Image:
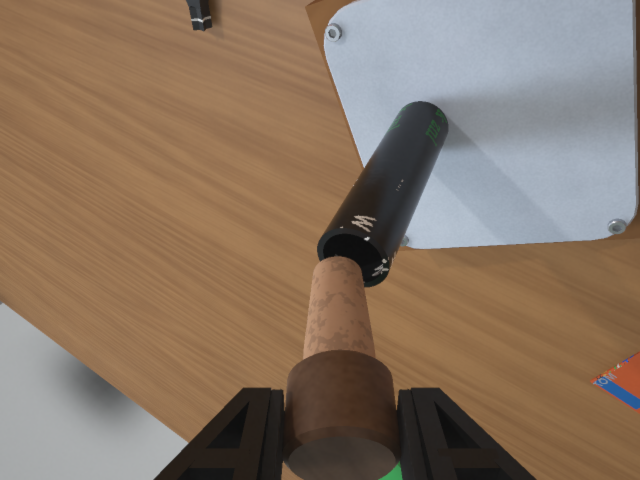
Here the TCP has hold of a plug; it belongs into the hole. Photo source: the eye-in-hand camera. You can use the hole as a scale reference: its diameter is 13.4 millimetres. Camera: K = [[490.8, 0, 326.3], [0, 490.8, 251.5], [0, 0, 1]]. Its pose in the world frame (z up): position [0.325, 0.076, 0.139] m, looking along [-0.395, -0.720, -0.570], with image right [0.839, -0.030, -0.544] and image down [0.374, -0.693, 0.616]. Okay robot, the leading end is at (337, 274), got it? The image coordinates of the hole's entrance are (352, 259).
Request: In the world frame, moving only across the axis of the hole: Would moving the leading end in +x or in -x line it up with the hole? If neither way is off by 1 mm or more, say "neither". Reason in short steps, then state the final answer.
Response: Move right ≈ 1.3 mm, along [0.93, -0.32, -0.17]
Move away from the camera ≈ -2.9 mm, along [-0.30, -0.95, 0.14]
x: 1.3 × 0.93 + -2.9 × -0.3 = 2.1 mm
=> +x
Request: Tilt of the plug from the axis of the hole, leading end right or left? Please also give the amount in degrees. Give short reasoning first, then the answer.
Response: Leading end at (337, 274)
30 mm back along its center line: (340, 400)
If it were straight, that would be at (275, 390)
The difference has a component of 61.7 px right
At about 5.99 px/mm, that's 61.7 / 5.99 = 10.3 mm
Its back end leans asin(10.3 / 30) = 20° that way, so its leading end points left
=> Left, 20°
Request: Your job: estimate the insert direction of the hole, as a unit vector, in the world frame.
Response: [-0.20, -0.08, -0.98]
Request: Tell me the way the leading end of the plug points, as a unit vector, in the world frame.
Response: [-0.54, -0.08, -0.83]
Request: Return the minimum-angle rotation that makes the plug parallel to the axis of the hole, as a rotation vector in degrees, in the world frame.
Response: [1, -21, 2]
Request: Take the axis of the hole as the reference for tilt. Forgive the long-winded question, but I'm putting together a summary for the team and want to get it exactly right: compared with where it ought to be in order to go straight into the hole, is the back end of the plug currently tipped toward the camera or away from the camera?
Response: Toward
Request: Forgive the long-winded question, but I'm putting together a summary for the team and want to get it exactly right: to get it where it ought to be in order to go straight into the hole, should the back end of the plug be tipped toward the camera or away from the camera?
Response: Away
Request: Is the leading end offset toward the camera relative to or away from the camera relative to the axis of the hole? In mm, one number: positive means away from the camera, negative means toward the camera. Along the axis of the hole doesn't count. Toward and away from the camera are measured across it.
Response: 2.9
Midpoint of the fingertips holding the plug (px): (340, 407)
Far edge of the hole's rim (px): (342, 277)
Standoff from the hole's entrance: 3.3 mm
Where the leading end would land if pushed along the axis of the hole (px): (342, 264)
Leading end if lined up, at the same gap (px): (347, 269)
